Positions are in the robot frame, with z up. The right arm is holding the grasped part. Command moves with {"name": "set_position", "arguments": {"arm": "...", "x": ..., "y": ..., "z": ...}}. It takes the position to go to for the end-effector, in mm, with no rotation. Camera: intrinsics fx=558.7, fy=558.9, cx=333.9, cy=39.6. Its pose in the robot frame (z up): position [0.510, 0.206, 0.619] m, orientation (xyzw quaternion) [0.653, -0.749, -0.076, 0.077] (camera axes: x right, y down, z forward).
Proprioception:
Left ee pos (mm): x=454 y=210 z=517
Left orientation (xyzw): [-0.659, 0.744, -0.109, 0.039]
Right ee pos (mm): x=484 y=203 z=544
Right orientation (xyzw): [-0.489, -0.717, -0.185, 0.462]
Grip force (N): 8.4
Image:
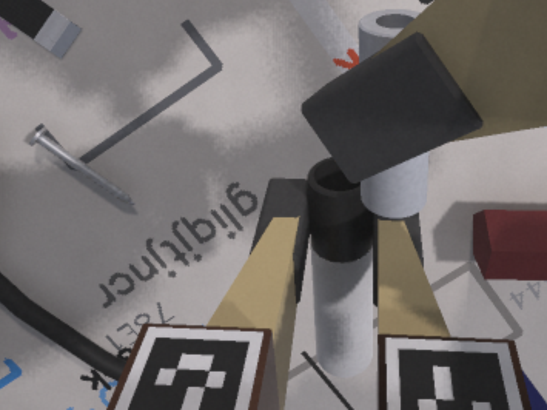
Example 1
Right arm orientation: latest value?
[-0.489, -0.717, -0.185, 0.462]
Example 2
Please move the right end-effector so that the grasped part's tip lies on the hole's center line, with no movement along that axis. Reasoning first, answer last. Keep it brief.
Now at x=484 y=203 z=544
Move by x=4 y=7 z=-20
x: 484 + 4 = 488
y: 203 + 7 = 210
z: 544 - 20 = 524
=> {"name": "set_position", "arguments": {"arm": "right", "x": 488, "y": 210, "z": 524}}
